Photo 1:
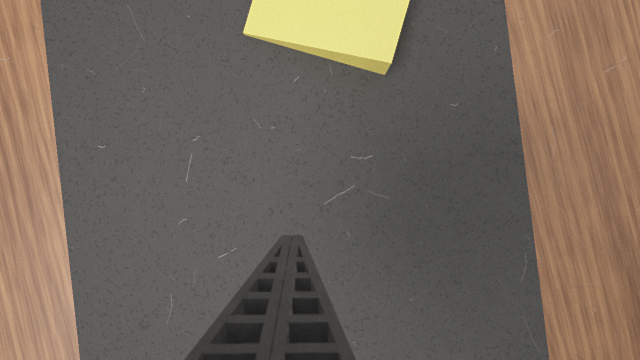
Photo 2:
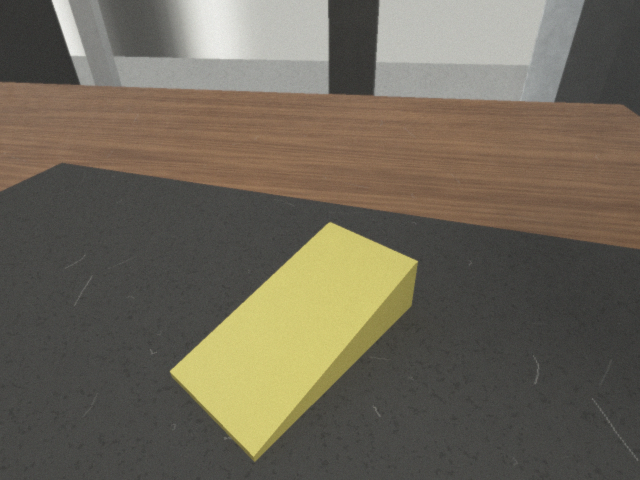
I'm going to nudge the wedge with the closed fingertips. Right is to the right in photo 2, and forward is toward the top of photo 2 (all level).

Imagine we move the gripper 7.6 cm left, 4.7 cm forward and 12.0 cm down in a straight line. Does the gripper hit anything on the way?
Yes
